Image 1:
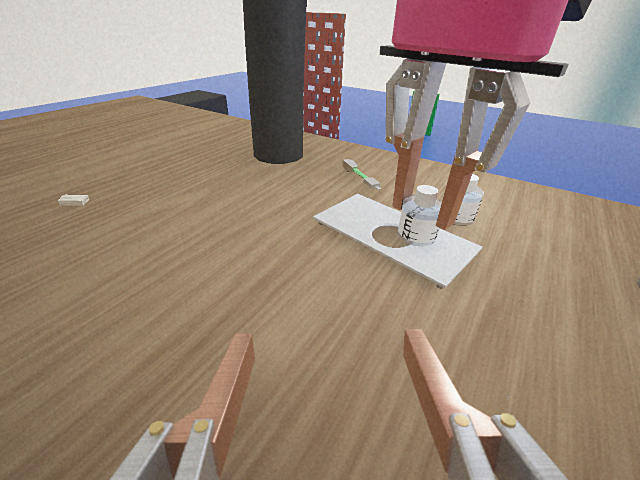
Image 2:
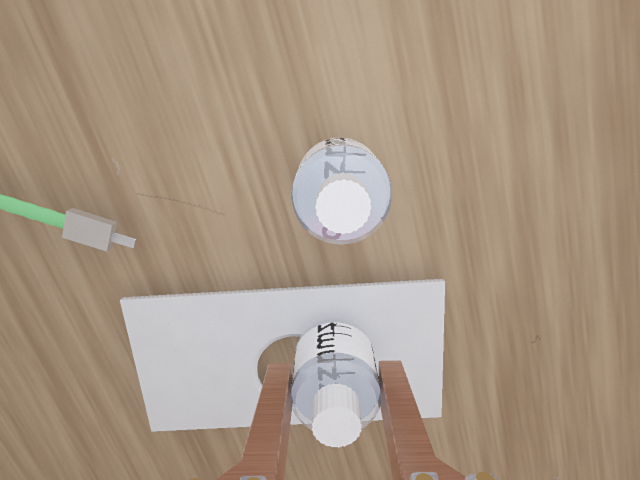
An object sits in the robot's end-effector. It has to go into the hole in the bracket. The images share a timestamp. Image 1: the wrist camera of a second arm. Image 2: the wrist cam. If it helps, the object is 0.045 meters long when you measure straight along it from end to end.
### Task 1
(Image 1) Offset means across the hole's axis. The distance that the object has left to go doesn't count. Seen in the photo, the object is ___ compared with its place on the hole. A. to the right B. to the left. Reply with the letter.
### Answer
A
